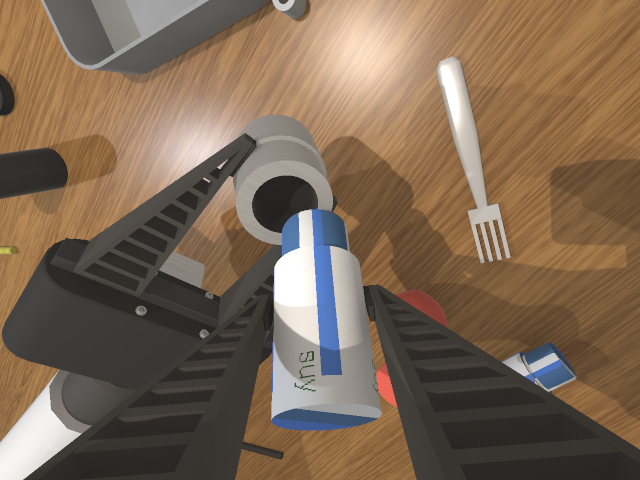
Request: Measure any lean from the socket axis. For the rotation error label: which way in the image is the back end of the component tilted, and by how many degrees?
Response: Left, 9°
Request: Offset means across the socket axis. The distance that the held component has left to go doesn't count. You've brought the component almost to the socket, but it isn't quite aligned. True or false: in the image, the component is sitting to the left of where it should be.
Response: False
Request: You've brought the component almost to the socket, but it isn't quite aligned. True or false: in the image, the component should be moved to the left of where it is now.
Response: True
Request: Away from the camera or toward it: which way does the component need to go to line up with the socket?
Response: toward
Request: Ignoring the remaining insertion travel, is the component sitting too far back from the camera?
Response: Yes.
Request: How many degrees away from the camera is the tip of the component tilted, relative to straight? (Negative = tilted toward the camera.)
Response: -16°
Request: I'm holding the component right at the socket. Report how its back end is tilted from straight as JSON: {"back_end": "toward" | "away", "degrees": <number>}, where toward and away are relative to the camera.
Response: {"back_end": "away", "degrees": 16}
